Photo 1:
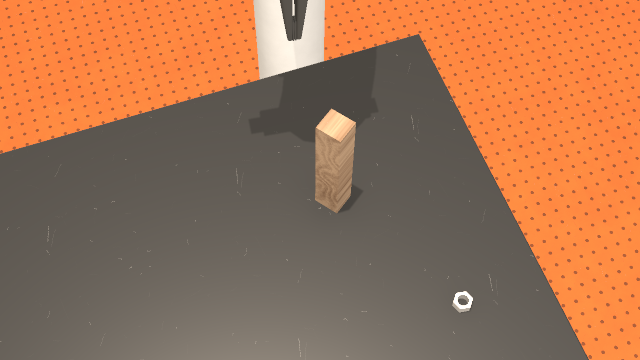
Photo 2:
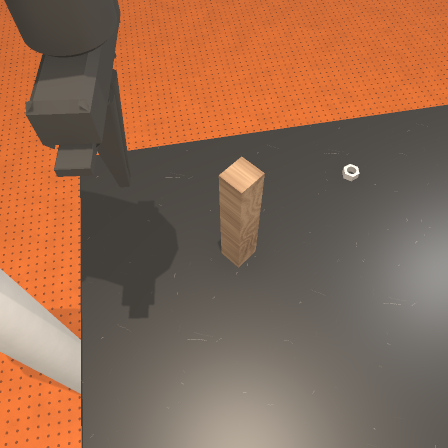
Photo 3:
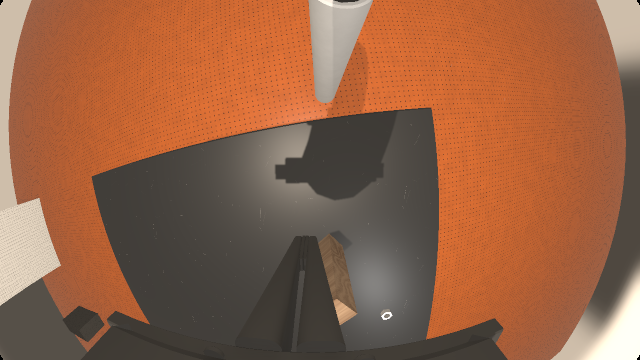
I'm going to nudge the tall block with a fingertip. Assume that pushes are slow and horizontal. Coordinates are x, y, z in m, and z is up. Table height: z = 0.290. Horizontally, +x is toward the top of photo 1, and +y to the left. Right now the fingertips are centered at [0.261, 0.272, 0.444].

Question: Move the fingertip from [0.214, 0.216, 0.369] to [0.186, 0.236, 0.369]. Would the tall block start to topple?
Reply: Yes
